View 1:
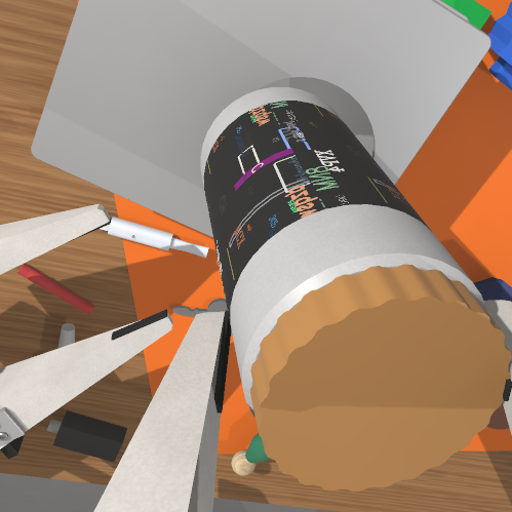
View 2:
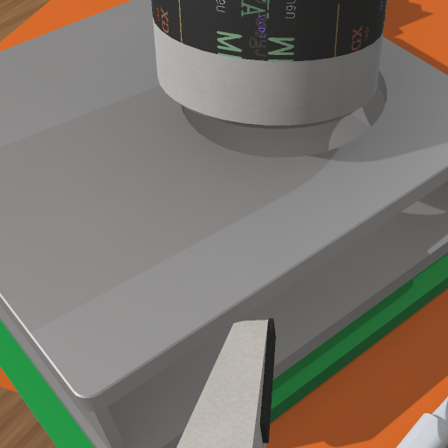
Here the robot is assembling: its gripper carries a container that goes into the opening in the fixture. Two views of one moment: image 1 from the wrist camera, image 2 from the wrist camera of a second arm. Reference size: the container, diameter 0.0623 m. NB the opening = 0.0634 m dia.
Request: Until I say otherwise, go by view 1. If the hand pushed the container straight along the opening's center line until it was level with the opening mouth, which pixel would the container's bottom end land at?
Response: [277, 151]
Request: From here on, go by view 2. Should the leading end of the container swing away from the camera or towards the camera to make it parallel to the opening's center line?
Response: Away
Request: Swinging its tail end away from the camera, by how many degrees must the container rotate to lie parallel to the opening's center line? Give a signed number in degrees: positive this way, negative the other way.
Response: -10.9
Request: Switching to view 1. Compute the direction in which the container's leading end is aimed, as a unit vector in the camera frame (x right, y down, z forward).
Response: [-0.23, -0.53, 0.82]
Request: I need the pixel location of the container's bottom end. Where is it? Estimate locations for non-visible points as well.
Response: [276, 160]
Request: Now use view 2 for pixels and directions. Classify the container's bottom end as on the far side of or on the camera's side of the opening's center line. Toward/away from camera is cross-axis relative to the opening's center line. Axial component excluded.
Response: Camera's side
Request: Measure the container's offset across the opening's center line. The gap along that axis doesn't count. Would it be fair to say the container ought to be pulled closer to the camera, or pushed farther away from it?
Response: pushed
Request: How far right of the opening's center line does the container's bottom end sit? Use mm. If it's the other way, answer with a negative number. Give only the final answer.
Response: -4.3
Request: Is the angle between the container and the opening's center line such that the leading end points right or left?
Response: Left
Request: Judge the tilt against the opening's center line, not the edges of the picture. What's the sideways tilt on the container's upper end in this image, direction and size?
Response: Right, 4.8°
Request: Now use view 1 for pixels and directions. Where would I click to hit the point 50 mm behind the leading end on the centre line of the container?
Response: [302, 217]
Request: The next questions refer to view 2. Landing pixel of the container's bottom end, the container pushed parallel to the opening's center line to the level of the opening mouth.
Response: [271, 109]
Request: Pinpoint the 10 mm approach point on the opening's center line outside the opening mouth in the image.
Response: [282, 61]
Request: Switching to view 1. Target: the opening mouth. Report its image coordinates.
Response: [301, 151]
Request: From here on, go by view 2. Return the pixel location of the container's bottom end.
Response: [269, 81]
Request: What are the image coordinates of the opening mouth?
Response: [284, 89]
